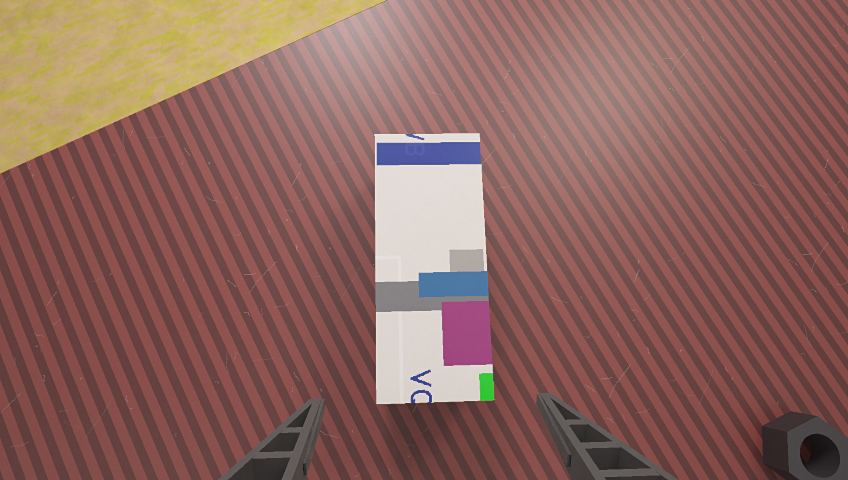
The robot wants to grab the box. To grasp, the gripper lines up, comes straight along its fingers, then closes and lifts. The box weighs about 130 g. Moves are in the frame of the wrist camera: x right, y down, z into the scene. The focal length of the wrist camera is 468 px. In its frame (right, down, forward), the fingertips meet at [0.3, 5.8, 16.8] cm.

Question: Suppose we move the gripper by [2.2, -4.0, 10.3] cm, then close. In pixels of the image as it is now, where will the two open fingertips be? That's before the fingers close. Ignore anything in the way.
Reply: [401, 271] and [532, 269]

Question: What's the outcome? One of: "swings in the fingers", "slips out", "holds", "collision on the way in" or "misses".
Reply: collision on the way in
